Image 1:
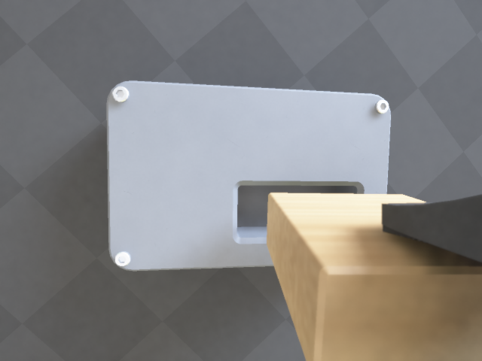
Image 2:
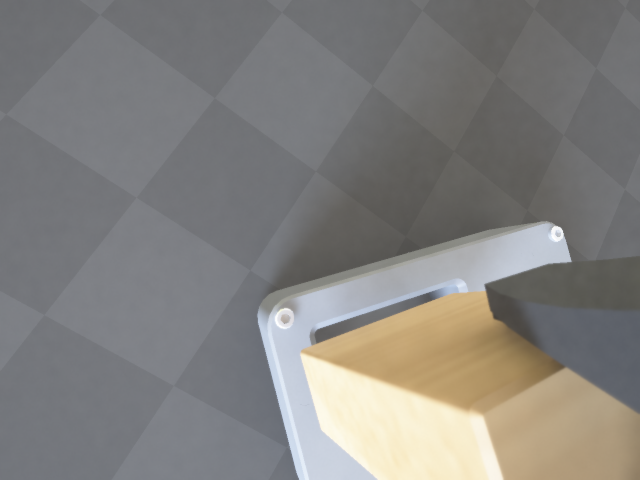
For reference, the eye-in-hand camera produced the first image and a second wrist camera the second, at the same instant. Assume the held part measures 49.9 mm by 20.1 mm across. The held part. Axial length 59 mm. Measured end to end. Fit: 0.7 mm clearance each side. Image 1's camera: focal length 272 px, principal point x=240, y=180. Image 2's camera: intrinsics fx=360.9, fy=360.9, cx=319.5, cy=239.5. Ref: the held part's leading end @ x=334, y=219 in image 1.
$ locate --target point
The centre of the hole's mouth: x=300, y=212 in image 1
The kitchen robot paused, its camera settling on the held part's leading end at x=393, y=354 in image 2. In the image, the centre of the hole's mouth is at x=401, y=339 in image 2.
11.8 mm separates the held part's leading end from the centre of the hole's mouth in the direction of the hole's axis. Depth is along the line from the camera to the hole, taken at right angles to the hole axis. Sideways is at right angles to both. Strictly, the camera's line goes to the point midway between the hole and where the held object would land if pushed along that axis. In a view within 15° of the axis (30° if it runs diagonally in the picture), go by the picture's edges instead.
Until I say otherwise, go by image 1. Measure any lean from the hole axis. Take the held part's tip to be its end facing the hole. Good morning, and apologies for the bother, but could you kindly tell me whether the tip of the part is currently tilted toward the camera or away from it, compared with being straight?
Away
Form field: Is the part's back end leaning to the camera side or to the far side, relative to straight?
The back end leans 3.1° to the camera side.
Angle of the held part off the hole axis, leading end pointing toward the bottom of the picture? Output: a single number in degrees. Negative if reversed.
-6.6
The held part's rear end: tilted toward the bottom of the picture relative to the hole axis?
yes
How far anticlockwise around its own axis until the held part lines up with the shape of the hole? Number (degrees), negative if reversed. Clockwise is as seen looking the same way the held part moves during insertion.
-0.3
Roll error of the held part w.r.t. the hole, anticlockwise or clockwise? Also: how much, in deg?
anticlockwise, 0.3°
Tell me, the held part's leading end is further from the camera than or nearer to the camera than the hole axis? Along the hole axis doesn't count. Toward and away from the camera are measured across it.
further
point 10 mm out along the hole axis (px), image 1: x=309, y=217
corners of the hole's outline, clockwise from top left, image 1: x=238, y=185, x=360, y=186, x=357, y=236, x=237, y=239
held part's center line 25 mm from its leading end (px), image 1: x=368, y=246
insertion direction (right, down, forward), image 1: [-0.13, -0.07, 0.99]
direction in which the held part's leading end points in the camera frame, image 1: [-0.04, -0.15, 0.99]
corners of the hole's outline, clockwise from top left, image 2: x=314, y=331, x=460, y=283, x=477, y=346, x=333, y=404
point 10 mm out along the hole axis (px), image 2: x=418, y=345
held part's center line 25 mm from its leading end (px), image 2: x=458, y=368
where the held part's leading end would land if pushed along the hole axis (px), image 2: x=375, y=346
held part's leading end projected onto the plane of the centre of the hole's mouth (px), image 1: x=320, y=213
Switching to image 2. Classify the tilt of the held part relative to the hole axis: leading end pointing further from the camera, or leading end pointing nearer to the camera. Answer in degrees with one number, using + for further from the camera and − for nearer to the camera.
-1.5
